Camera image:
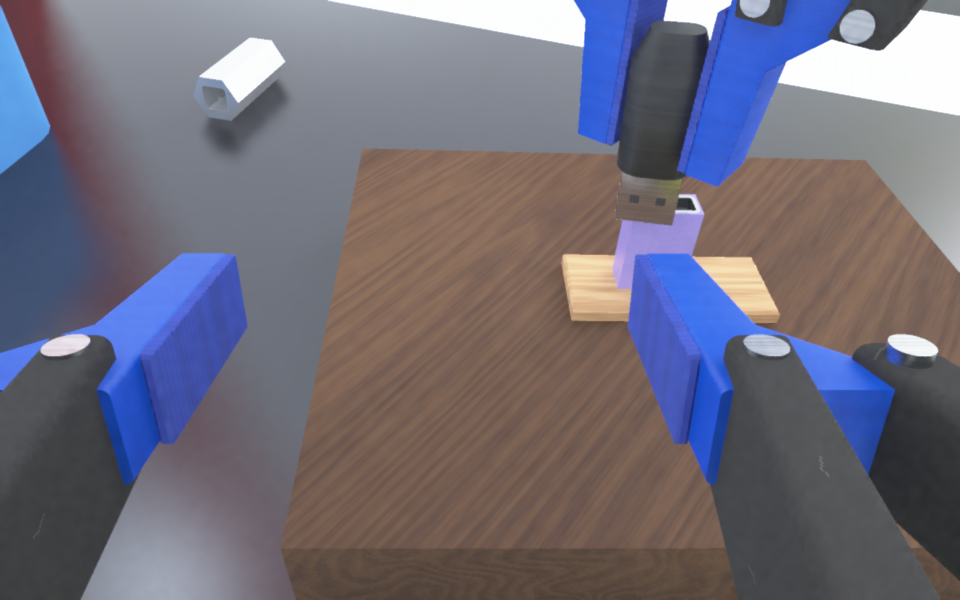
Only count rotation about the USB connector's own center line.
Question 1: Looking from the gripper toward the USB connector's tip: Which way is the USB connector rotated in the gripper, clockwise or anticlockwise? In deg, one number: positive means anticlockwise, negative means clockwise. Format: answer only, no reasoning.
26.8

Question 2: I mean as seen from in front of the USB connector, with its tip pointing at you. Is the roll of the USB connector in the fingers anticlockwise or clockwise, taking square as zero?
Clockwise
